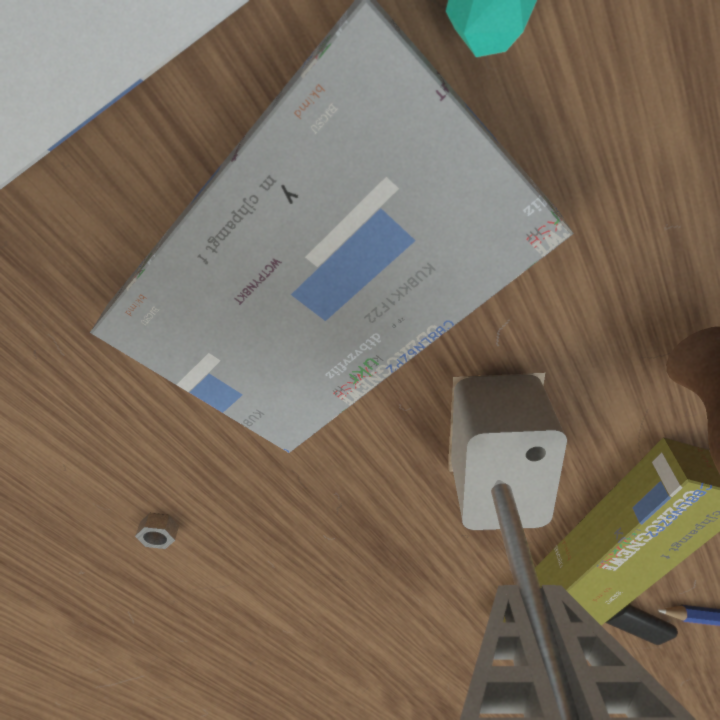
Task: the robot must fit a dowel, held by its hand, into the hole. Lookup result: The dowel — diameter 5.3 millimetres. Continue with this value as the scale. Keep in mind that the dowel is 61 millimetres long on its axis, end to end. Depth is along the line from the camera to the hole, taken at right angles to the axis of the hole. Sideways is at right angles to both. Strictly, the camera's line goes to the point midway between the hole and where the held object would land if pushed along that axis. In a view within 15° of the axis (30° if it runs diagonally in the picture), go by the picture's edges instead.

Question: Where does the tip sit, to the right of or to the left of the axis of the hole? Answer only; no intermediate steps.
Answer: left
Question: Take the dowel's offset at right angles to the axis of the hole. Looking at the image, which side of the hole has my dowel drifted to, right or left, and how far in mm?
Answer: Left, 11.5 mm
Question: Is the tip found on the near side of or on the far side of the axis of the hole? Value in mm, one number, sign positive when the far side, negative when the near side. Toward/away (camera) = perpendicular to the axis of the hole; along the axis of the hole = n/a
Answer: -5.1
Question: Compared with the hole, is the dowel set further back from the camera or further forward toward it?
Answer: Further forward
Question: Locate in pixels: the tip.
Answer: (498, 481)
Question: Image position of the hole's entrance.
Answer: (535, 454)
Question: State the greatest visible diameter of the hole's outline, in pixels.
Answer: 21 px
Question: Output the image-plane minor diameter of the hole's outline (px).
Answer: 14 px
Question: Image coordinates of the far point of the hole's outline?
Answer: (537, 460)
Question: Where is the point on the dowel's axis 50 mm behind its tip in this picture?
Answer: (552, 676)
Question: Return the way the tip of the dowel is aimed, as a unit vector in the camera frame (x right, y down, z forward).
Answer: [0.00, -0.56, 0.83]
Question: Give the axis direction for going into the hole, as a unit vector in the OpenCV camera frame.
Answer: [0.00, -0.56, 0.83]
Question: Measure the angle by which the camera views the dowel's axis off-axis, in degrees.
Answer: 48 degrees
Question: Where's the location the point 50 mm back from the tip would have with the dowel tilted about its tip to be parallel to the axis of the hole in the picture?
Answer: (552, 676)
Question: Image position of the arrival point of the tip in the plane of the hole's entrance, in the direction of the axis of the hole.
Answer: (490, 452)
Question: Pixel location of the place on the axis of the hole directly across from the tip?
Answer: (546, 483)
